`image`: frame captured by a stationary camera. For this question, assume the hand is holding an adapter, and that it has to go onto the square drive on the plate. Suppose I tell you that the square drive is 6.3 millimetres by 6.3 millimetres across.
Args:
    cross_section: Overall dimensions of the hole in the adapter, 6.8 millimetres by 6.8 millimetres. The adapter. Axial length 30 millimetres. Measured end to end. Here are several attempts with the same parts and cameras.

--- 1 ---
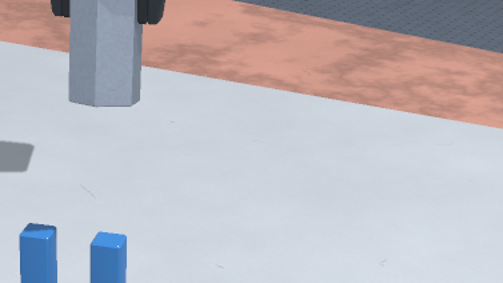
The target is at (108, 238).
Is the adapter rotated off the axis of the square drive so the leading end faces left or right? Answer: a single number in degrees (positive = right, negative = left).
-1
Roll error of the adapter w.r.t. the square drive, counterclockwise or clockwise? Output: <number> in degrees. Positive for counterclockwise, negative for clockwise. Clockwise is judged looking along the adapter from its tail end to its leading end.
0

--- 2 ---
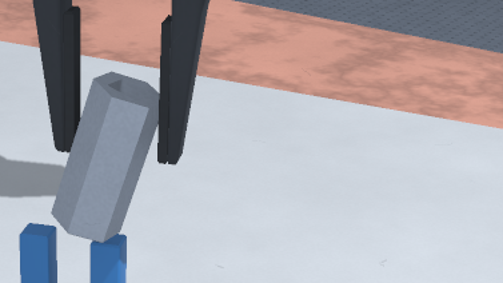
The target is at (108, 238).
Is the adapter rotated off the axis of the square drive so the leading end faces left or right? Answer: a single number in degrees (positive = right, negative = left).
-16
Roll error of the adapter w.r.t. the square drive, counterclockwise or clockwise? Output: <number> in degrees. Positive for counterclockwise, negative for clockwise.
-15

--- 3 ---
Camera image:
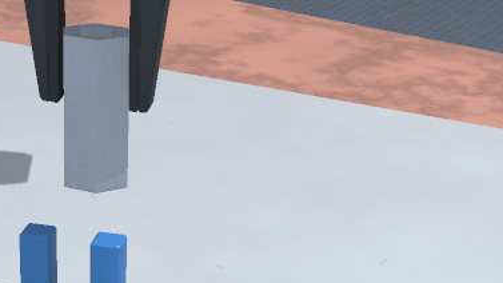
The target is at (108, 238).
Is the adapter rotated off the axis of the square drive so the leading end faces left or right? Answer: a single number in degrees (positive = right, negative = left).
0
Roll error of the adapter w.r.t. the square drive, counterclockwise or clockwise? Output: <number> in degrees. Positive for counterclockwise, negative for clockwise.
16

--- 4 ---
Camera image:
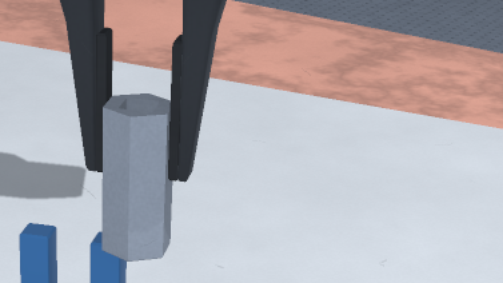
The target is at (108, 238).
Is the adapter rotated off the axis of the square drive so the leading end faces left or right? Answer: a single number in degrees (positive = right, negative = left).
0
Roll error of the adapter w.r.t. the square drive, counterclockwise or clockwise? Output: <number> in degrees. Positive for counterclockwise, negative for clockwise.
0

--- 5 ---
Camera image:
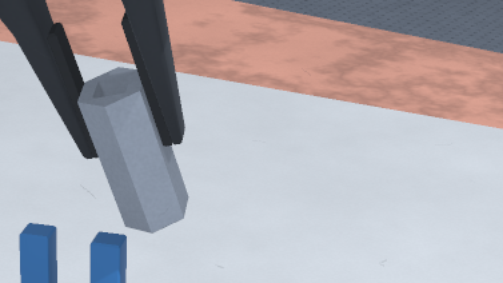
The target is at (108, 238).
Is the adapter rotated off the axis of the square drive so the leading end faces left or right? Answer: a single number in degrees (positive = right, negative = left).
18
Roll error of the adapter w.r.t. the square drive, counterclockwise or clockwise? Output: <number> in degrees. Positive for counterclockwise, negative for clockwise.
2

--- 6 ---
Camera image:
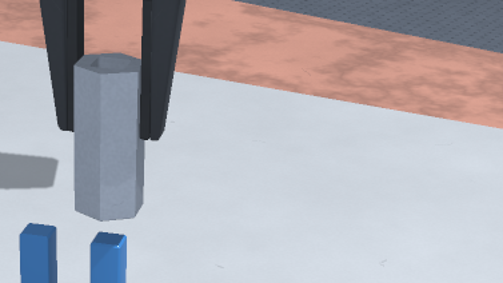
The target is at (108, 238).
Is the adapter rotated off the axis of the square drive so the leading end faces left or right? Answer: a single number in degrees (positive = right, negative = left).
0
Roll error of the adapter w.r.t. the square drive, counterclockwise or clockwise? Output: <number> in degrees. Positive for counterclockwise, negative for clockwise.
0

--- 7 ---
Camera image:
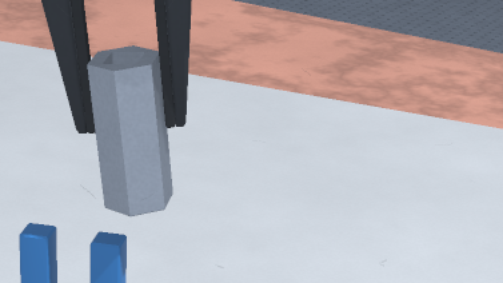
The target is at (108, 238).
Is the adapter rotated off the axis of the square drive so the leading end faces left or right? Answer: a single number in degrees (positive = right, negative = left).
7
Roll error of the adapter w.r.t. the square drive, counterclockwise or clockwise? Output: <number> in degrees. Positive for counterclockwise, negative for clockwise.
-1

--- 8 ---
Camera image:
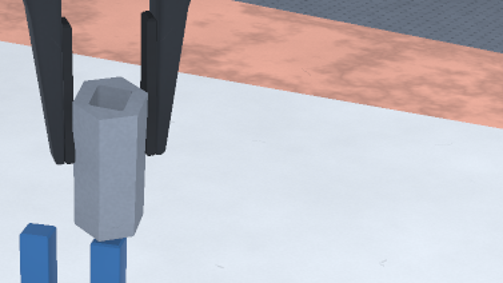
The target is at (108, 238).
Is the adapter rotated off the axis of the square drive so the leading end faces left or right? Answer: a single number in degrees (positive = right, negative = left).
0
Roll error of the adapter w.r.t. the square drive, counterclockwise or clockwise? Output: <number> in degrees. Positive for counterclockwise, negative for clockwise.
-1
